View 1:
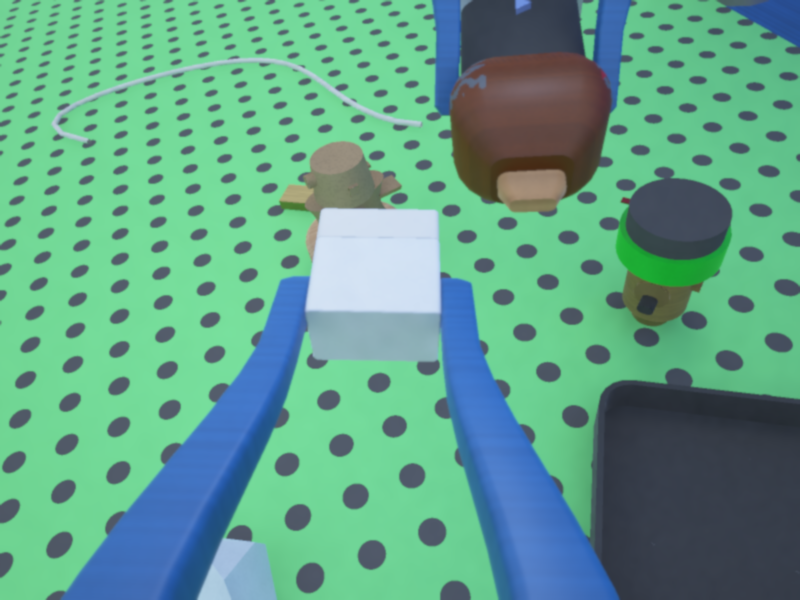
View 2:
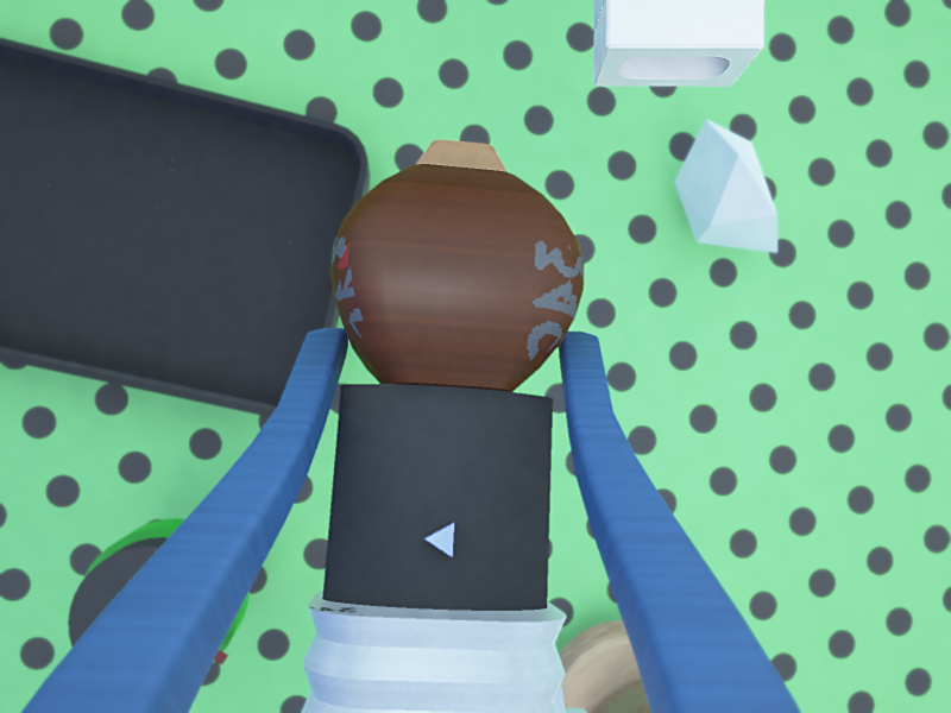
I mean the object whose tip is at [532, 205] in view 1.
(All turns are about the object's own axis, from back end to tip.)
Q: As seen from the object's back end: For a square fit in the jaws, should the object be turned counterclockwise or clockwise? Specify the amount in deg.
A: counterclockwise, 7°
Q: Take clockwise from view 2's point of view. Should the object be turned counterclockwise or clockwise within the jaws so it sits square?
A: counterclockwise
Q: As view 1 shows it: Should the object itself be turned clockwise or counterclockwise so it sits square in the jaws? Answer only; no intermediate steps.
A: clockwise
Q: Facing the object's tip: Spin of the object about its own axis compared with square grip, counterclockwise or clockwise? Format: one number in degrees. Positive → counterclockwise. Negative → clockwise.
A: 7
